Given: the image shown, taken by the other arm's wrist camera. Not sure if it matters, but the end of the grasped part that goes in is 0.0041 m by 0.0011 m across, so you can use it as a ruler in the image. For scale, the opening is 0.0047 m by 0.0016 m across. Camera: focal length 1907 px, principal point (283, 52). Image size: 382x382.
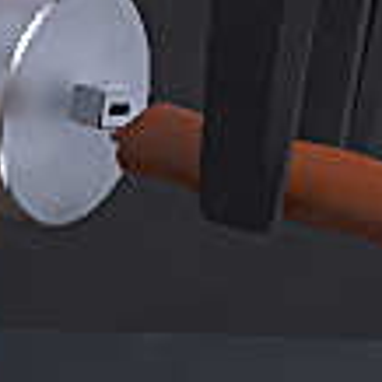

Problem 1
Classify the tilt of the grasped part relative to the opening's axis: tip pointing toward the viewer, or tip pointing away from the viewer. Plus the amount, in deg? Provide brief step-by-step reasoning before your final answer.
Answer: Tip at (121, 130)
30 mm back along its center line: (305, 181)
If it were straight, that would be at (324, 182)
The difference has a component of 16.0 px toward the viewer
At about 3.72 px/mm, that's 16.0 / 3.72 = 4.3 mm
Its back end leans asin(4.3 / 30) = 8° that way, so its tip points away from the viewer
Answer: away, 8 degrees
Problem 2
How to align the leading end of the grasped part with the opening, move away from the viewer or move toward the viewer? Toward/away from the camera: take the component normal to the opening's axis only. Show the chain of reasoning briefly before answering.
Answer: Tip at (121, 130), opening at (119, 109)
Gap along the axis ≈ 3.0 mm
Pushed straight in, it lands at (102, 125)
Its miss has a component of 12.7 px toward the viewer
Scale that way ≈ 4.19 px/mm
Offset = 12.7 / 4.19 = 3.0 mm
Answer: away
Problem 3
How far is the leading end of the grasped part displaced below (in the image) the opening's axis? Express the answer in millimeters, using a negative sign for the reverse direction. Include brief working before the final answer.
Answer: Tip at (121, 130), opening at (119, 109)
Gap along the axis ≈ 3.0 mm
Pushed straight in, it lands at (102, 125)
Its miss has a component of 19.6 px toward the bottom of the picture
Scale that way ≈ 7.7 px/mm
Offset = 19.6 / 7.7 = 2.5 mm
Answer: 2.5
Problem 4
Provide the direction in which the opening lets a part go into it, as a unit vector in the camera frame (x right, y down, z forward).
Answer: [-0.86, -0.19, 0.47]
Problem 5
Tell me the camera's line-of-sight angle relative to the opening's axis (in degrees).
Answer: 57 degrees
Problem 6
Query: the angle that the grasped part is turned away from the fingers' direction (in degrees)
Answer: 89 degrees
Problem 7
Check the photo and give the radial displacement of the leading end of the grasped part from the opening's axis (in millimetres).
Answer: 4.0 mm
